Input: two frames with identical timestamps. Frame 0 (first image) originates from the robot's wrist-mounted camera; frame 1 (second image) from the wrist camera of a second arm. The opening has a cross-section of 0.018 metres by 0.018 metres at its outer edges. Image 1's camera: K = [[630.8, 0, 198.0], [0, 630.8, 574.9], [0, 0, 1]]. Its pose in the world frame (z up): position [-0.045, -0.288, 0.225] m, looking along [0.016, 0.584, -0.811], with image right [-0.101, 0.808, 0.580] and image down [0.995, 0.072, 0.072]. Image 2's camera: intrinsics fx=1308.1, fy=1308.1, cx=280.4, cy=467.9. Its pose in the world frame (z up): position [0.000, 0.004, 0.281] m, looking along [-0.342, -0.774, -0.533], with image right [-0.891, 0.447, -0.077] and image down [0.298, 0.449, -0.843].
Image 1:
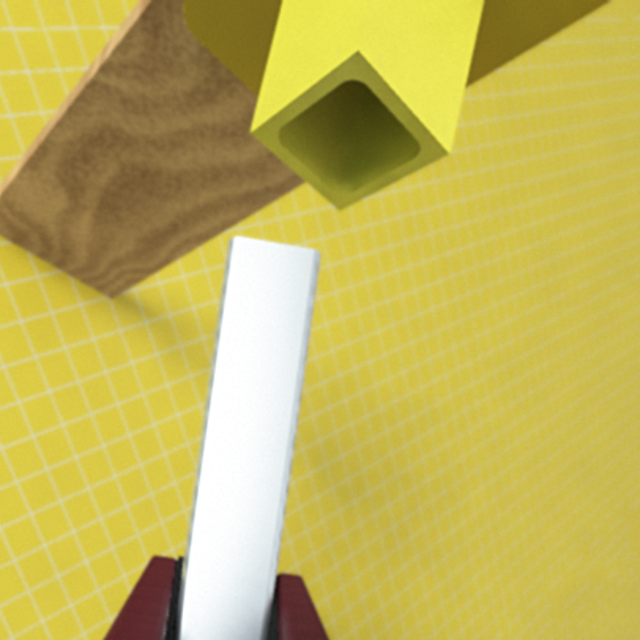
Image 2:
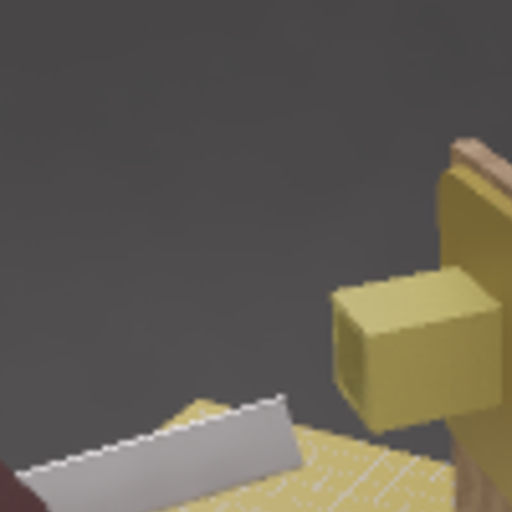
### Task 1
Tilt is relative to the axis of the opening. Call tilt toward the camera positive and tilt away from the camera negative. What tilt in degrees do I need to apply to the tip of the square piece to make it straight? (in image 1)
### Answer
-5°
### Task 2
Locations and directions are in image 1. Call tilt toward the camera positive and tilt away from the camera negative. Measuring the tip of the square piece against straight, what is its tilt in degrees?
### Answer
+5°
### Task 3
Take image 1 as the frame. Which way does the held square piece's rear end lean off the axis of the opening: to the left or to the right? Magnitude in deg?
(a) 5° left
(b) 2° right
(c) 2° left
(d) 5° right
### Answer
d
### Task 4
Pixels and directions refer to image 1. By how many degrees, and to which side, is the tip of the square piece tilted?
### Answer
5° to the left
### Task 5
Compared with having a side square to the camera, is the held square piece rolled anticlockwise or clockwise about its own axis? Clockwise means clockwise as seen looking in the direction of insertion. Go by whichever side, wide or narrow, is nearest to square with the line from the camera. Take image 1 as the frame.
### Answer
Clockwise
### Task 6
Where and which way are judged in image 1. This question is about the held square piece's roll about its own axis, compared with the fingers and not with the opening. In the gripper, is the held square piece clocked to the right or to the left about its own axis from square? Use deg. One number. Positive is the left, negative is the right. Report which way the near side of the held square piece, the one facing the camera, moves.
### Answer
-1
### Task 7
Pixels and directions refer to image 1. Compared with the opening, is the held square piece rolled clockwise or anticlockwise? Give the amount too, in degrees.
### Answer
Anticlockwise, 34°
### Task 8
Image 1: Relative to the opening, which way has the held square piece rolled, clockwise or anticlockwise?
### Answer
Anticlockwise
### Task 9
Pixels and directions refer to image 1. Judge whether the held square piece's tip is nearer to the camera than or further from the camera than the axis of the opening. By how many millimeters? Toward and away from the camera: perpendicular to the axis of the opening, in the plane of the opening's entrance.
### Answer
Further, 11.3 mm
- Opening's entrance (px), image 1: (347, 143)
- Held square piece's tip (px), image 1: (269, 266)
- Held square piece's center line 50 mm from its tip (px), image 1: (230, 543)
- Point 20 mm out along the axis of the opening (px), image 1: (320, 257)
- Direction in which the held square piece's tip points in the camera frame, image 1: [0.14, -0.99, 0.00]
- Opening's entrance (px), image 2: (351, 362)
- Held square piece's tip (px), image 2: (283, 435)
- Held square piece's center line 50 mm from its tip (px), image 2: (59, 503)
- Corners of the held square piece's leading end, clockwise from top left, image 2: (261, 405), (282, 395), (305, 467), (283, 474)
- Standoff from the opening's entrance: 16.5 mm
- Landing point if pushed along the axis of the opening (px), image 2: (355, 419)
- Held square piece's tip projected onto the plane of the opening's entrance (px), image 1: (289, 181)
